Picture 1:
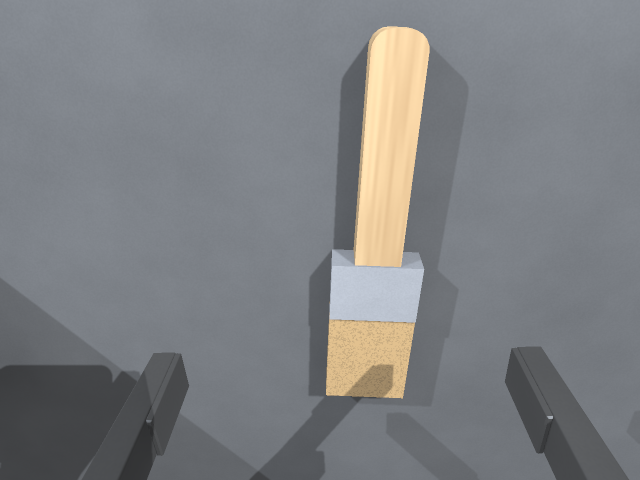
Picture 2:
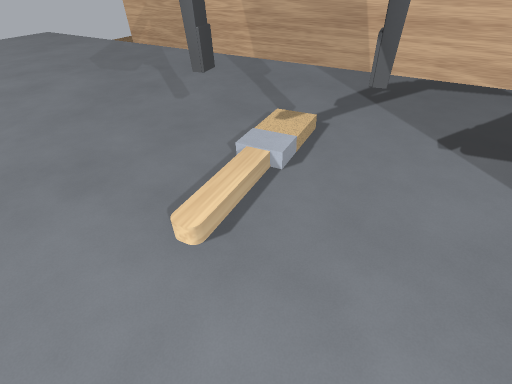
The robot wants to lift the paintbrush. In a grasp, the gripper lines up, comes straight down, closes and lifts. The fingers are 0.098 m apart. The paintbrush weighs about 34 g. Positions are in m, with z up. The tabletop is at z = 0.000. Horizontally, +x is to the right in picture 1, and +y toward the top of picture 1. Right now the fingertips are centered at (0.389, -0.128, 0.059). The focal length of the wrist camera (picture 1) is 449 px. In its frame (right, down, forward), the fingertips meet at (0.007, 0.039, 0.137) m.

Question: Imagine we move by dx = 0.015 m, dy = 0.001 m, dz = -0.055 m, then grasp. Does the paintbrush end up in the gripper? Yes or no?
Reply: Yes

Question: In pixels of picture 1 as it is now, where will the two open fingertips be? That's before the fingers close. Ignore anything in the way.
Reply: (258, 272) and (498, 266)
